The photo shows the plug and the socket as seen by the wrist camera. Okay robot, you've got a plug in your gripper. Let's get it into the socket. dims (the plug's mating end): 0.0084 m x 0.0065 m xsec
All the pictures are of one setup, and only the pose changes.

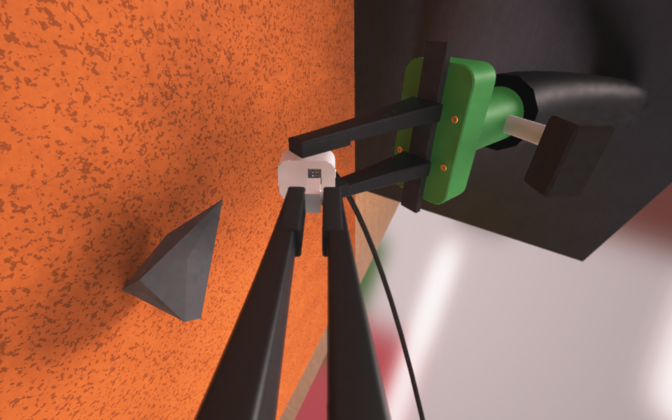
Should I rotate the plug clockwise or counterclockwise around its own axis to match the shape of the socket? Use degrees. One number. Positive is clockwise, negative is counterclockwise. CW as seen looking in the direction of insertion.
0
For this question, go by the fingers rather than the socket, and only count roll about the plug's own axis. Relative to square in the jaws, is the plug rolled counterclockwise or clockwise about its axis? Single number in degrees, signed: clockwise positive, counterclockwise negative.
0
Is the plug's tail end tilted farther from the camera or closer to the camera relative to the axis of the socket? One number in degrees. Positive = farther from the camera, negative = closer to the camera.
0
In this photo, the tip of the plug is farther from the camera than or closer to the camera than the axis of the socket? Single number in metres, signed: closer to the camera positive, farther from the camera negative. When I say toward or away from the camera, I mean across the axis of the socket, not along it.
0.000
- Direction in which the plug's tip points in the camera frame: [-0.02, -0.54, 0.84]

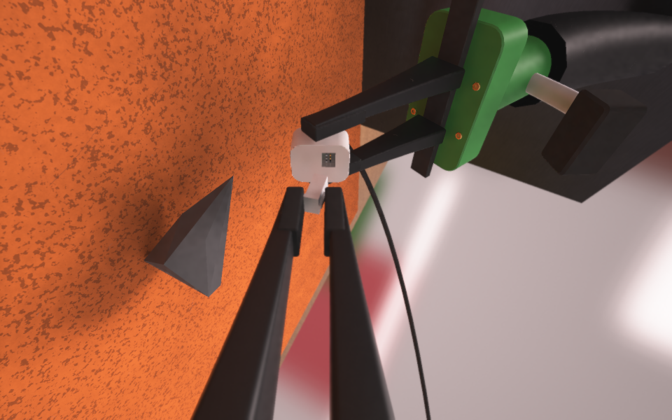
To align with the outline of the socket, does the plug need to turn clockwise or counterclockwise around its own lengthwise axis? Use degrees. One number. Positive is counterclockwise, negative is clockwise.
0
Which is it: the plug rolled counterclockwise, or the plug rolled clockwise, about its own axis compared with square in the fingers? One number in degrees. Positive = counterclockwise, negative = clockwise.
0
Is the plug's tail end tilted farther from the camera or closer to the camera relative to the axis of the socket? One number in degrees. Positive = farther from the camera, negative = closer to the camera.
3
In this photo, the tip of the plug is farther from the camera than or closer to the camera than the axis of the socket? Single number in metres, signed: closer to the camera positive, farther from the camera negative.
-0.003
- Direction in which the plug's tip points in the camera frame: [0.24, -0.73, 0.64]

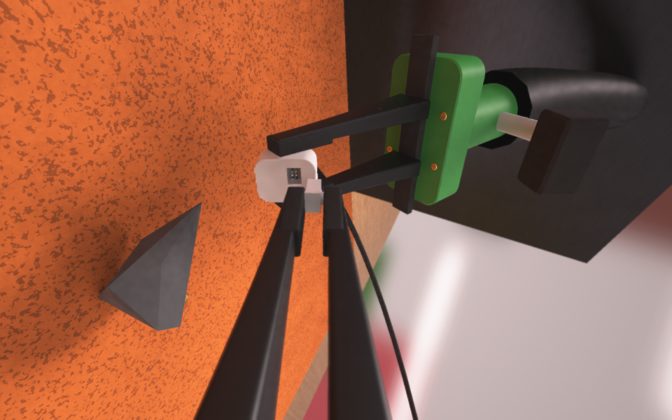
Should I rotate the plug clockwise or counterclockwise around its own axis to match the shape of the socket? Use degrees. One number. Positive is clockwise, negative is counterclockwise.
-1
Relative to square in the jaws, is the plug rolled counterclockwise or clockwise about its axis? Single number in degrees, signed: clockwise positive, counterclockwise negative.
0
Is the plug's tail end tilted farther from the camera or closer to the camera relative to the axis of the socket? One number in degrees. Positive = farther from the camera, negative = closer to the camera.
-2
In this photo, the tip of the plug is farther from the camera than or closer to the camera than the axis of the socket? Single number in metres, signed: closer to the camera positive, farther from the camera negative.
-0.002
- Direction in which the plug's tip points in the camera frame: [0.00, -0.50, 0.87]

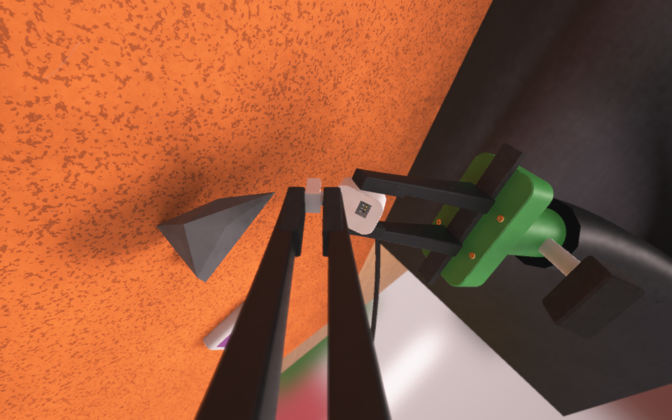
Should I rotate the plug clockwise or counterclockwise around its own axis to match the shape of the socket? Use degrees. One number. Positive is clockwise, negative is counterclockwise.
19
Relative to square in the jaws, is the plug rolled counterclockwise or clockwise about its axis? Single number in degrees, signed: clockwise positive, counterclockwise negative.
1
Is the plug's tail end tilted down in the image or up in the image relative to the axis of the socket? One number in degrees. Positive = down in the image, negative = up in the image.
10
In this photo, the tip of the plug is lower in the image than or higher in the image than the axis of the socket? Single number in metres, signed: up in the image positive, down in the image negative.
0.020
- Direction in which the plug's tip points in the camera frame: [-0.02, -0.54, 0.84]

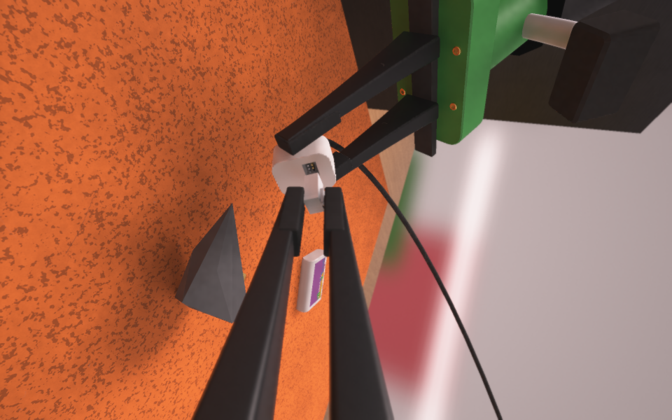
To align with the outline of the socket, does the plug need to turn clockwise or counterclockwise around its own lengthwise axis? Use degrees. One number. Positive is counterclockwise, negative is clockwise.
-2
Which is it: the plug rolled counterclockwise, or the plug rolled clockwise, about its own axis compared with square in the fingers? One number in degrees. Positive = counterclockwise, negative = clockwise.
16
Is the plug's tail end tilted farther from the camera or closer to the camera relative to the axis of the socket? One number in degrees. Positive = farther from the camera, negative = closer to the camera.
3
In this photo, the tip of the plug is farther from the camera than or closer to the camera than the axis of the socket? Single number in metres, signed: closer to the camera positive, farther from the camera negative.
-0.001
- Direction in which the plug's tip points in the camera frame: [-0.05, -0.77, 0.64]

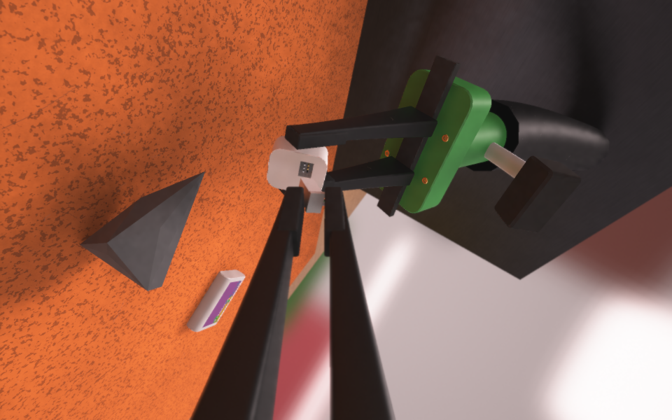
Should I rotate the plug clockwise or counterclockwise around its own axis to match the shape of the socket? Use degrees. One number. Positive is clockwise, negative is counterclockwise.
-3
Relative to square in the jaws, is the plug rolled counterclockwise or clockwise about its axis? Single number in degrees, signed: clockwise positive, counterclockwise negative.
15
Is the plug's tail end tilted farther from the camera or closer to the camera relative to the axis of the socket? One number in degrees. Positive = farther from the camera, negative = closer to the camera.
-7
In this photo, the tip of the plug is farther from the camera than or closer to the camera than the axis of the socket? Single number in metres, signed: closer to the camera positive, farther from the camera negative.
-0.002
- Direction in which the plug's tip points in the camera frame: [-0.37, -0.52, 0.77]

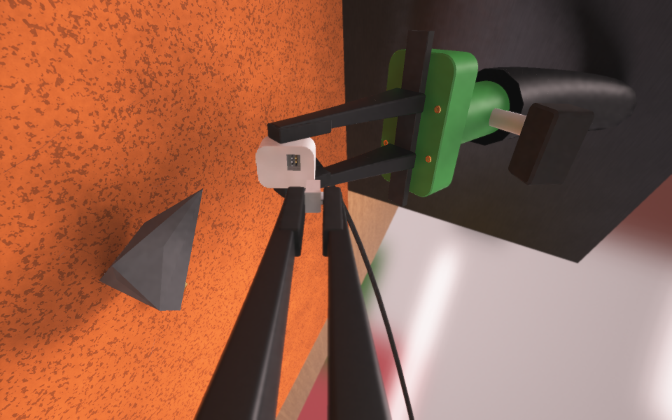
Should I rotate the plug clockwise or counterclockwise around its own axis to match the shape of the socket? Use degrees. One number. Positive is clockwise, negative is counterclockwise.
0
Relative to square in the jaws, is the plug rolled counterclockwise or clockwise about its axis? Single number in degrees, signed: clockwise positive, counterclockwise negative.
0
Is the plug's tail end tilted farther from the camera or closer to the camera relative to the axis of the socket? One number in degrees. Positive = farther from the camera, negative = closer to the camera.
-4
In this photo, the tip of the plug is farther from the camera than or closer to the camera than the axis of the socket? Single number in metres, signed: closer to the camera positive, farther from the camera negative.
-0.006
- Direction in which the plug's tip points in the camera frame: [-0.05, -0.47, 0.88]
